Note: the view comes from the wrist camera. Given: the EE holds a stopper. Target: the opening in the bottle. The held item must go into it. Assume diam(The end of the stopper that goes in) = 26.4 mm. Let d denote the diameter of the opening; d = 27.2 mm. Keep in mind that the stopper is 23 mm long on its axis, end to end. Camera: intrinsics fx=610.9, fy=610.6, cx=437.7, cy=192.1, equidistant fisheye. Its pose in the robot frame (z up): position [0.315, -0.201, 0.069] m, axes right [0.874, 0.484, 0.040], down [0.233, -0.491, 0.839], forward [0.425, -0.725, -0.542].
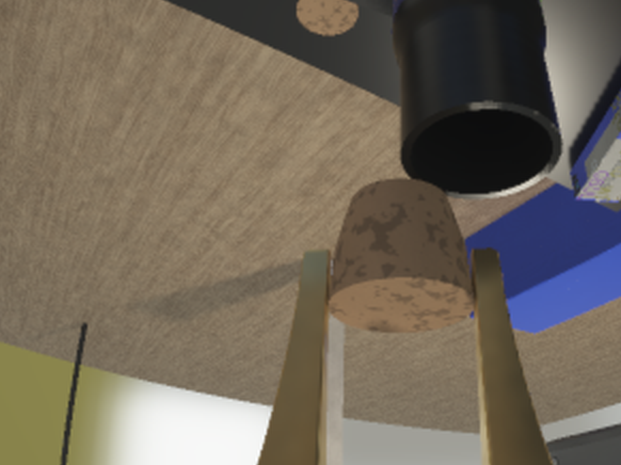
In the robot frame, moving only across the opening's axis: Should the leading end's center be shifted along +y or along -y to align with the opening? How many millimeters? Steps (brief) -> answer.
Move right ≈ 16.8 mm, along [0.86, 0.51, 0.00]
Move to the far side ≈ -14.7 mm, along [0.51, -0.86, 0.00]
y: 16.8 × 0.51 + -14.7 × -0.86 = 21.2 mm
Answer: 21.2 mm +y
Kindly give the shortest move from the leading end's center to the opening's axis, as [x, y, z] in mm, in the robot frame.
[6.9, 21.2, 0.0]
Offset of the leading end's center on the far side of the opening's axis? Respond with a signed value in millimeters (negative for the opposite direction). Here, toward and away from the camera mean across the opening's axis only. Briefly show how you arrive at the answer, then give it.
Leading end at [399, 206], opening at [482, 155]
Gap along the axis ≈ 1.3 mm
Pushed straight in, it lands at [399, 201]
Its miss has a component of 41.5 px to the far side
Scale that way ≈ 2.82 px/mm
Offset = 41.5 / 2.82 = 14.7 mm
Answer: 14.7
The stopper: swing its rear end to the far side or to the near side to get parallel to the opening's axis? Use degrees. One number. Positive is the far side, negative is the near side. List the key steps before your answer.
Leading end at [399, 206]
20 mm back along its center line: [401, 294]
If it were straight, that would be at [400, 294]
The difference has a component of 0.0 px to the far side
At about 2.09 px/mm, that's 0.0 / 2.09 = 0.0 mm
Its rear end leans asin(0.0 / 20) = 0° that way
Answer: 0
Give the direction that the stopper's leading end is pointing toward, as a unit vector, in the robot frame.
[-0.01, 0.00, -1.00]
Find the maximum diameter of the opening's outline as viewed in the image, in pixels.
143
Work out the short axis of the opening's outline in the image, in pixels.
85
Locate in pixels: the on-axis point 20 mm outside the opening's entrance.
[491, 249]
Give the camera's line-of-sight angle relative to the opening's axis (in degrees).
54
